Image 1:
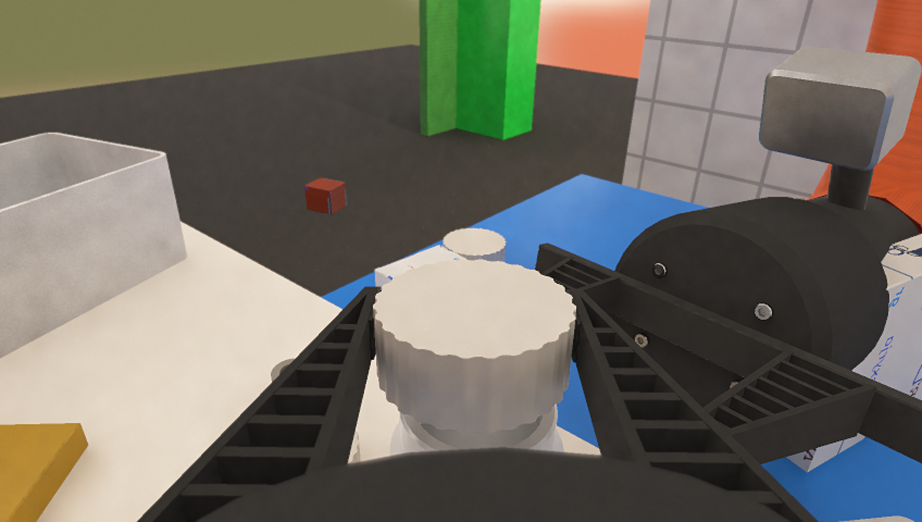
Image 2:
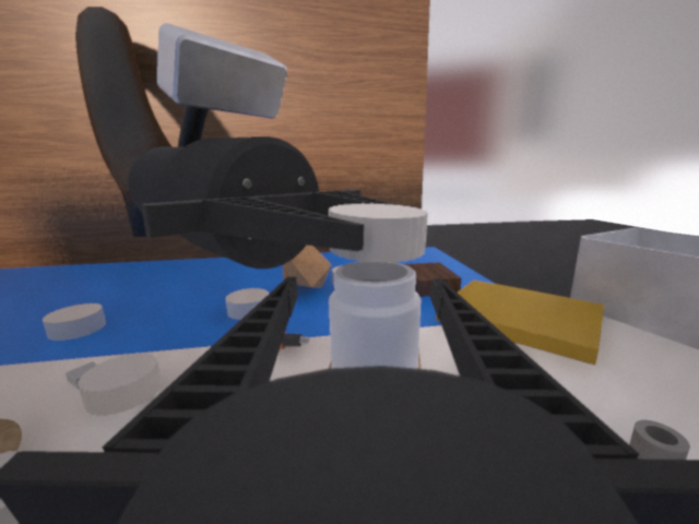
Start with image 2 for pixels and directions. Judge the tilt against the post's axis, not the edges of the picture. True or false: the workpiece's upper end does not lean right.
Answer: false
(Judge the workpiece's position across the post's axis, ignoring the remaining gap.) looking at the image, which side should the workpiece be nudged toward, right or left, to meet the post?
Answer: left
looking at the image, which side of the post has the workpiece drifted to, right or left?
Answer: right
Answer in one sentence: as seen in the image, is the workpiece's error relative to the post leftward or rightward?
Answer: Its error is rightward.
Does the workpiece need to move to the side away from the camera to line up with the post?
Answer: No
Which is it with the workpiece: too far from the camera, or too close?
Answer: Too far from the camera, 1.4 mm.
